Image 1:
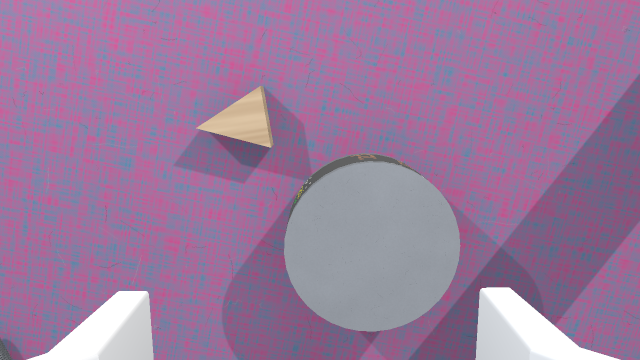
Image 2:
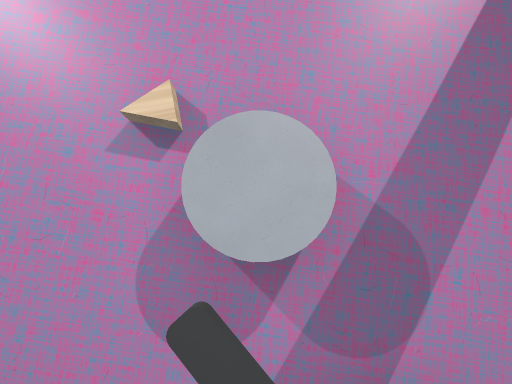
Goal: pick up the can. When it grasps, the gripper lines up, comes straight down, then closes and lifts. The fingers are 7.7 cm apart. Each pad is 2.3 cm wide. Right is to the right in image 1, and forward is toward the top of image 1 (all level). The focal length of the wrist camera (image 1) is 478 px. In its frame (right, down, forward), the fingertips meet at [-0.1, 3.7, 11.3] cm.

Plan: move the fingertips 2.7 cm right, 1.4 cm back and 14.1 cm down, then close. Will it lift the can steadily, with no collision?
No

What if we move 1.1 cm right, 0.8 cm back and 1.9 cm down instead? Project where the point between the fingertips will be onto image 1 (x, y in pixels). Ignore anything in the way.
[353, 328]

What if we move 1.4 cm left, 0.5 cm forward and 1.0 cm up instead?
[248, 336]

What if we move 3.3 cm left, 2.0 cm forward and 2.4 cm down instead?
[196, 226]

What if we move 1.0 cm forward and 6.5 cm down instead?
[314, 220]

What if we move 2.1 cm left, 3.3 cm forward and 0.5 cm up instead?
[215, 204]

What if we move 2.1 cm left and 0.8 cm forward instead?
[223, 305]

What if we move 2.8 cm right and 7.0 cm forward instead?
[447, 26]
